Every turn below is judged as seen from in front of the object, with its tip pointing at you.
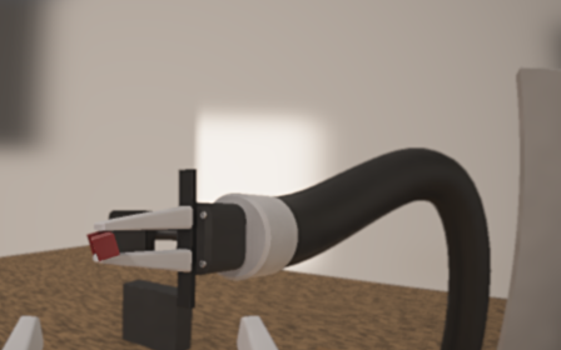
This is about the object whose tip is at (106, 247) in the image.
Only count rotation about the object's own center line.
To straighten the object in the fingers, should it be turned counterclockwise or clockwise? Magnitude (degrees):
Clockwise, 17°
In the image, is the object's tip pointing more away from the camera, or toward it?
Toward
